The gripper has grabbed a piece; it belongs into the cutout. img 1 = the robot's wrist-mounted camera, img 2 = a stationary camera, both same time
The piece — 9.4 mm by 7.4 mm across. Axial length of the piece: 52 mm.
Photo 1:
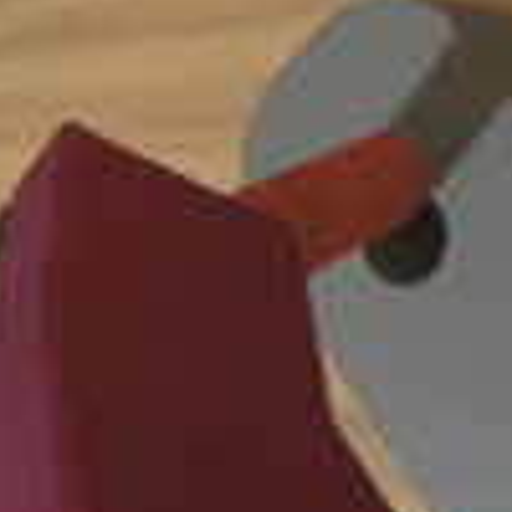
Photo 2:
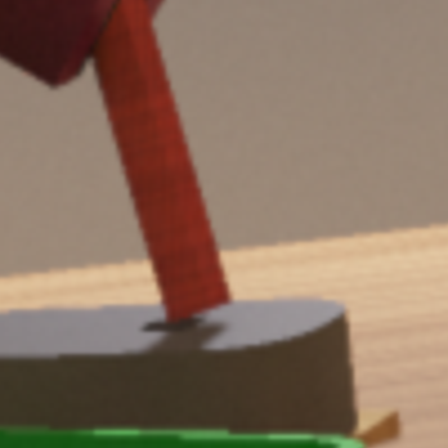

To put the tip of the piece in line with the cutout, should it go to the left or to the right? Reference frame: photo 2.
Left
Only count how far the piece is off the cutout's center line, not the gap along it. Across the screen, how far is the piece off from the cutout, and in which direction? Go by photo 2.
3 mm to the right
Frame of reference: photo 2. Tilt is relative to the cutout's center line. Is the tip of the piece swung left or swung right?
It's swung right.
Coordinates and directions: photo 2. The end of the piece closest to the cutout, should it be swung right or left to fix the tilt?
It should be swung left.
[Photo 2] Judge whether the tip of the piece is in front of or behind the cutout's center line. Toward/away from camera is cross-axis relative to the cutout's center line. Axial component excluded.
In front
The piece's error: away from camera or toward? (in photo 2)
Toward the camera.
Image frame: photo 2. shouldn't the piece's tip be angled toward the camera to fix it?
no
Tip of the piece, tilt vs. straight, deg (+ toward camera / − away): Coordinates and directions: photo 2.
8°
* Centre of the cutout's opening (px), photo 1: x=402, y=234
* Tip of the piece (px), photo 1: x=377, y=177
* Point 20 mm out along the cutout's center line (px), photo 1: x=253, y=257
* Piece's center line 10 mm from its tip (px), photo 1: x=317, y=207
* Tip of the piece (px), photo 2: x=203, y=310
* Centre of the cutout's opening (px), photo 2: x=177, y=324
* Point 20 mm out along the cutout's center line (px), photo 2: x=160, y=168
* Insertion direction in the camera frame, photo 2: [0.12, 0.95, 0.28]
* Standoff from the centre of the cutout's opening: 2 mm
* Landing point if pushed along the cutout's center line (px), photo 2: x=205, y=327
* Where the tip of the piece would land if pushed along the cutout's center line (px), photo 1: x=391, y=176
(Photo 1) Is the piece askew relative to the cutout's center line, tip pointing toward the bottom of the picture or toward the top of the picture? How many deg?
12 degrees up
